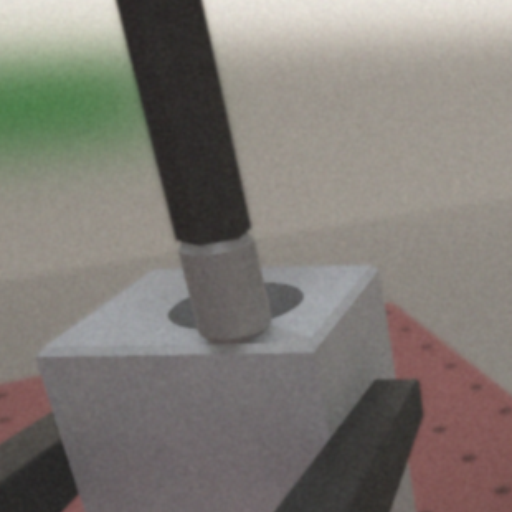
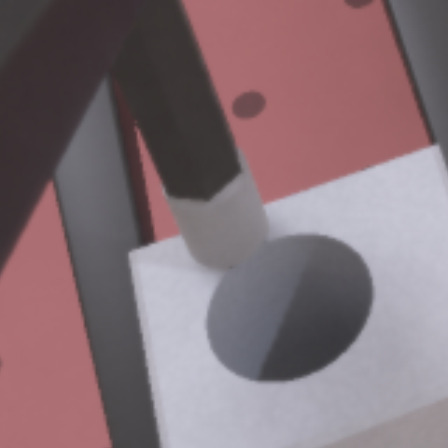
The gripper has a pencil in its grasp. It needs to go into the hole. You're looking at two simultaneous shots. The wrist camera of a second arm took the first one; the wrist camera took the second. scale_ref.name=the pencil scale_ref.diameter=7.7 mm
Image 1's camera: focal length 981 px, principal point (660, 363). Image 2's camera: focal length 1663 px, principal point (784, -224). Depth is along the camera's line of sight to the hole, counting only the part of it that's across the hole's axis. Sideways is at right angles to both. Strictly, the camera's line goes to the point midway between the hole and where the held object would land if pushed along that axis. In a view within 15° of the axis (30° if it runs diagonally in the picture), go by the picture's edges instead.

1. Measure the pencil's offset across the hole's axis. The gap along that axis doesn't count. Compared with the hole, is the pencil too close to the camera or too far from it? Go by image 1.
Too close
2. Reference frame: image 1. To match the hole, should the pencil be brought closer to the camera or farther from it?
Farther
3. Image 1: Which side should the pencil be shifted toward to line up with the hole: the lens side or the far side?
the far side
